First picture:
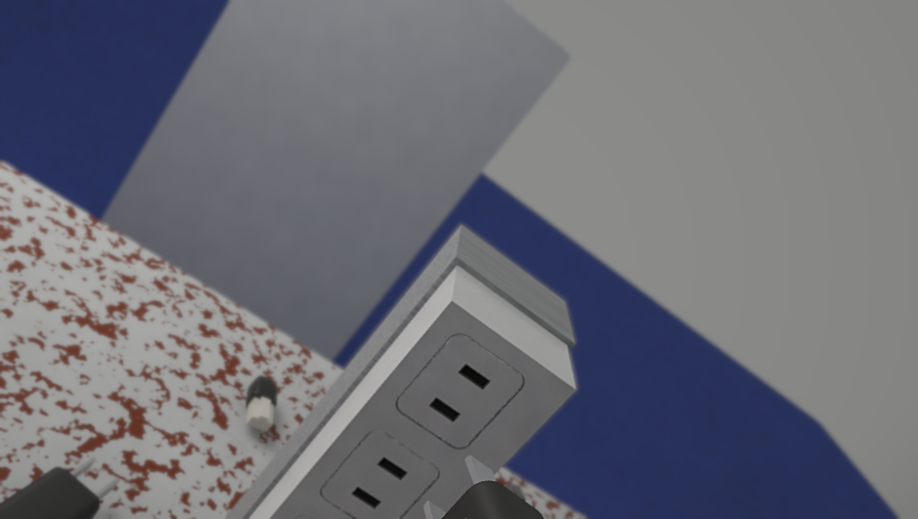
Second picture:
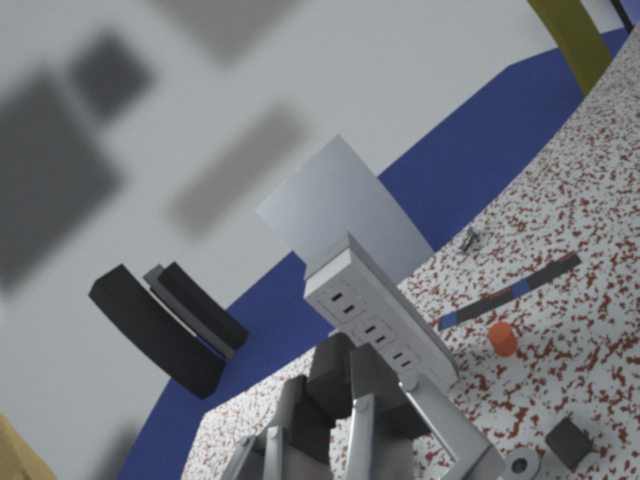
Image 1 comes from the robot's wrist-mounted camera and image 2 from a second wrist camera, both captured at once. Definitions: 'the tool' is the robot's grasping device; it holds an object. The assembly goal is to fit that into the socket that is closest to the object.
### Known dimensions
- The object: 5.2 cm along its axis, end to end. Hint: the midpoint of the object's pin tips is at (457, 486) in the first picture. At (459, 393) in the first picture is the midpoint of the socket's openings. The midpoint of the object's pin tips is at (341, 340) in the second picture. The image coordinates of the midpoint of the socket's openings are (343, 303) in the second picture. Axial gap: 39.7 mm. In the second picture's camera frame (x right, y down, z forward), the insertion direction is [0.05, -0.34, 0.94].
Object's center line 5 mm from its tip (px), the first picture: (462, 501)
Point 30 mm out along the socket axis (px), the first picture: (452, 465)
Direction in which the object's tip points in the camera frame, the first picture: [-0.20, -0.25, 0.95]
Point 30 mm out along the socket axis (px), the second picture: (344, 331)
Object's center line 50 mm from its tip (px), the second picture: (338, 396)
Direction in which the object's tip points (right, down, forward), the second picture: [0.09, -0.09, 0.99]
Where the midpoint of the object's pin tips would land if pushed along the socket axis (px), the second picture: (340, 300)
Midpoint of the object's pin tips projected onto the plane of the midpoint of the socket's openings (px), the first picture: (465, 386)
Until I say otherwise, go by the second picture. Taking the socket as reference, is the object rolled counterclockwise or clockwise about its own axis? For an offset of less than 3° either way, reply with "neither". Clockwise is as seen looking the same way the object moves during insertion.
Clockwise
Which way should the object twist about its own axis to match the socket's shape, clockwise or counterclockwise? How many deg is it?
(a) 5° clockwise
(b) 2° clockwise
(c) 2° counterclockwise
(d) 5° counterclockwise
d
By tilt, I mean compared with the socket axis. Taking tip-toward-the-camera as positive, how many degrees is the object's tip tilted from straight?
-15 degrees
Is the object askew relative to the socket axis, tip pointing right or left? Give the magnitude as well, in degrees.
Right, 1°
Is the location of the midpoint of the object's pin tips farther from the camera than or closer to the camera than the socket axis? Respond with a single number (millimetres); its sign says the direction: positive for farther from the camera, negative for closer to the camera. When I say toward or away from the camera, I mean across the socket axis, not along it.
-2
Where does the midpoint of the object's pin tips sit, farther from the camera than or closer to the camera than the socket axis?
Closer
